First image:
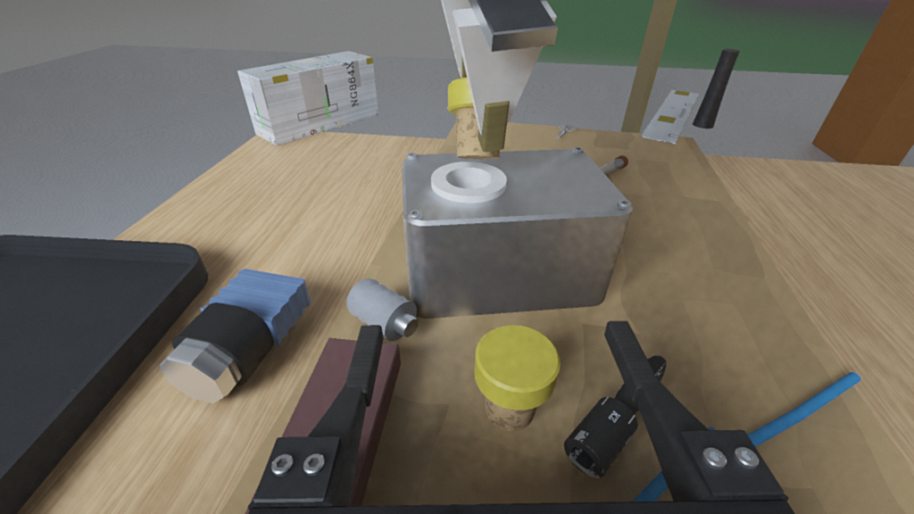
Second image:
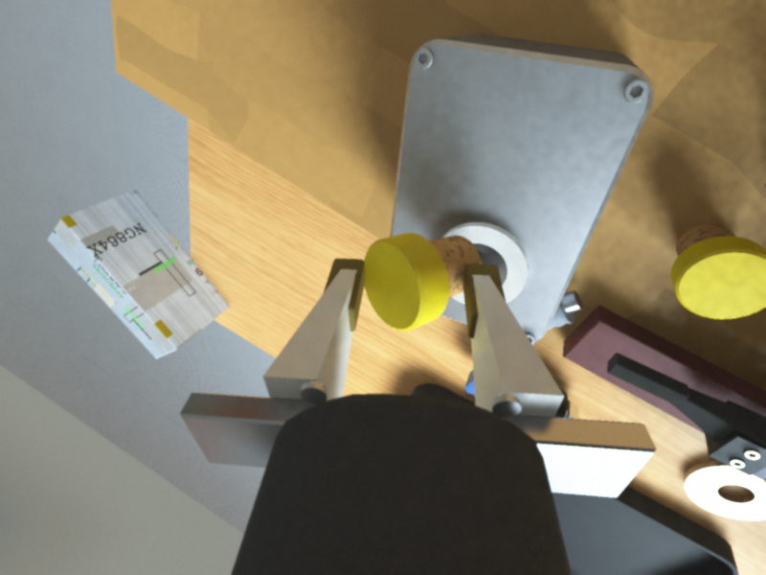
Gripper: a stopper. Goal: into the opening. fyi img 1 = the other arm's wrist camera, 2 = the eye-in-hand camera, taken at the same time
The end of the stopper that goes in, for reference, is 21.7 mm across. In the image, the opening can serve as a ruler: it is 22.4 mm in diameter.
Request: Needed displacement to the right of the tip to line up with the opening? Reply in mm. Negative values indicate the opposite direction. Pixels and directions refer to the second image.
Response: 7

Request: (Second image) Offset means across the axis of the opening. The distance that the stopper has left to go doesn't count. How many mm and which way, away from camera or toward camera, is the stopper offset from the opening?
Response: 4 mm toward the camera.

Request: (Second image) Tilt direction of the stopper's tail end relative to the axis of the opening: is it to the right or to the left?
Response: left
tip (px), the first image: x=478, y=157
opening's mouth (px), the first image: x=468, y=177
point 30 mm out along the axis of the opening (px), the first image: x=470, y=115
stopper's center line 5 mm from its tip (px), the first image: x=478, y=146
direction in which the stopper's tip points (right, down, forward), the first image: [-0.03, 0.99, 0.15]
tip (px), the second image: x=459, y=262
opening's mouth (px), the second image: x=477, y=269
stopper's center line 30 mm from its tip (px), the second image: x=397, y=283
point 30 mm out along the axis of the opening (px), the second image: x=457, y=315
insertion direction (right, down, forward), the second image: [0.40, -0.51, 0.76]
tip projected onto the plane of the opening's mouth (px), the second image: x=464, y=253
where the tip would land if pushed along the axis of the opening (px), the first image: x=477, y=171

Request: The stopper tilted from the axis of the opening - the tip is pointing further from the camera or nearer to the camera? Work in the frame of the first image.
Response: nearer

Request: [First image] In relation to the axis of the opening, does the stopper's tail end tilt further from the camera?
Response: yes
